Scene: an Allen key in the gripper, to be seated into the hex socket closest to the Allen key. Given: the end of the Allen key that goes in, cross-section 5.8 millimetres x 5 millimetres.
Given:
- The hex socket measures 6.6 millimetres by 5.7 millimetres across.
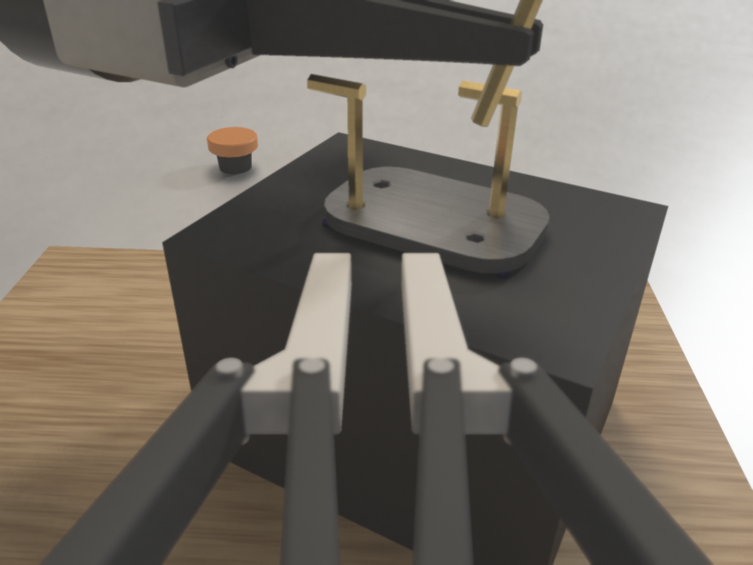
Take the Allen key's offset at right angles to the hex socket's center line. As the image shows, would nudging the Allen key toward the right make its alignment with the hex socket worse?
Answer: No
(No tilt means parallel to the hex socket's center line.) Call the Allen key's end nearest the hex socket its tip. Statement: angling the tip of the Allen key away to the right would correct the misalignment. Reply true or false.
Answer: true
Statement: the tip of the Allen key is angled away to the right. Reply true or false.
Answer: false
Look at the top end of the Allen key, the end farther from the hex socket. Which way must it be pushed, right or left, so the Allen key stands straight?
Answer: Left
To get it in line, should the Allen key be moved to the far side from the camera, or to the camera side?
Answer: To the far side from the camera, 7.2 mm.
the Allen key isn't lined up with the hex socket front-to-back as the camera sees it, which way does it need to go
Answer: back, away from the camera
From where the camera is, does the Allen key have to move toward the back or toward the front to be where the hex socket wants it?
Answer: back
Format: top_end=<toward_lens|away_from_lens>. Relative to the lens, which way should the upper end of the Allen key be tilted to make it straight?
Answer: top_end=toward_lens
